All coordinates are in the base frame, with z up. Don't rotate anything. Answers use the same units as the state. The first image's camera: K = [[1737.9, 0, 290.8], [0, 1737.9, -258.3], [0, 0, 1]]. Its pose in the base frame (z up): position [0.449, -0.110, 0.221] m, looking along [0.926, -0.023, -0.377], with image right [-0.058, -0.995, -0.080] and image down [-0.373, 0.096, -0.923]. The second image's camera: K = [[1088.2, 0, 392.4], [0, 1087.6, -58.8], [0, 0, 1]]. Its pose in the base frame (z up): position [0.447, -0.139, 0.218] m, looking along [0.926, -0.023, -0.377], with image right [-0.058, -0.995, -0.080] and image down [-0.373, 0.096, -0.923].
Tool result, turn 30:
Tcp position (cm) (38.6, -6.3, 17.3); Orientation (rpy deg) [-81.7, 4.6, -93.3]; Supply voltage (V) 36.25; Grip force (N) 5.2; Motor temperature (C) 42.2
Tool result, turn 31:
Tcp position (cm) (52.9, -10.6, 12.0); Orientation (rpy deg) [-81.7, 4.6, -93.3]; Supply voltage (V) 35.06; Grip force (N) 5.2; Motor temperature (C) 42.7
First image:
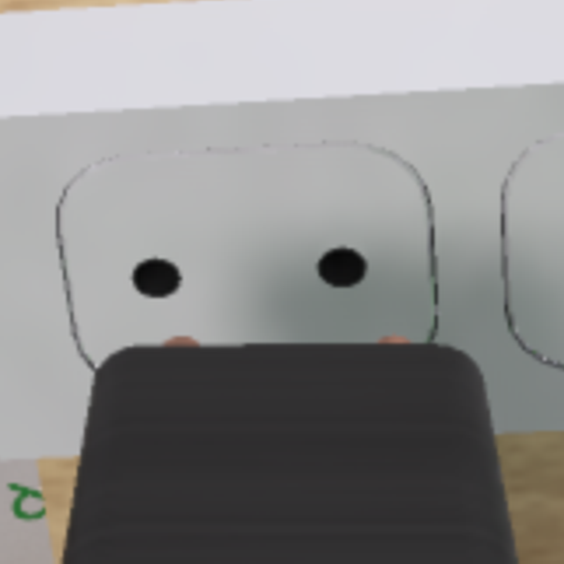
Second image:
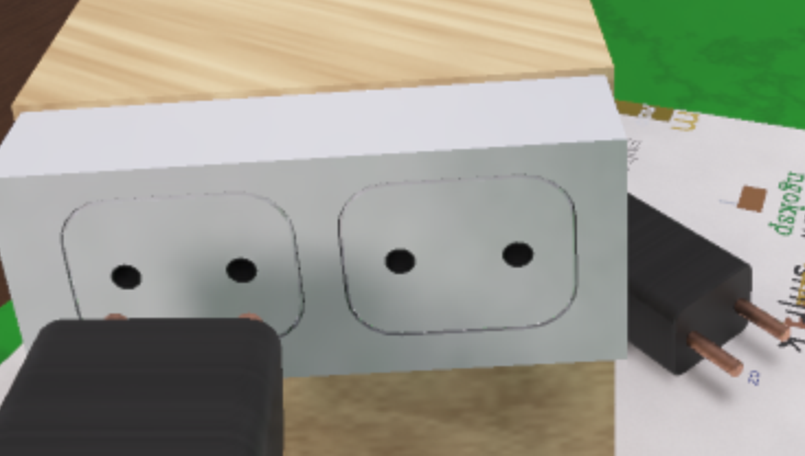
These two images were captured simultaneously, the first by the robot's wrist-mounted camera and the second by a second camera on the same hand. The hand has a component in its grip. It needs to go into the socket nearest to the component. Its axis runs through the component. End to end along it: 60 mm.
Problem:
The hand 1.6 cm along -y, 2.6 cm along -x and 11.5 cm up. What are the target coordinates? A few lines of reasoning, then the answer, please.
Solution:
Now at (52.9, -10.6, 12.0)
Move by (-2.6, -1.6, 11.5)
x: 52.9 - 2.6 = 50.3
y: -10.6 - 1.6 = -12.2
z: 12.0 + 11.5 = 23.5
=> (50.3, -12.2, 23.5)

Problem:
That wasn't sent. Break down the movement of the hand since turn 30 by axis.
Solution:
(14.3, -4.3, -5.3)
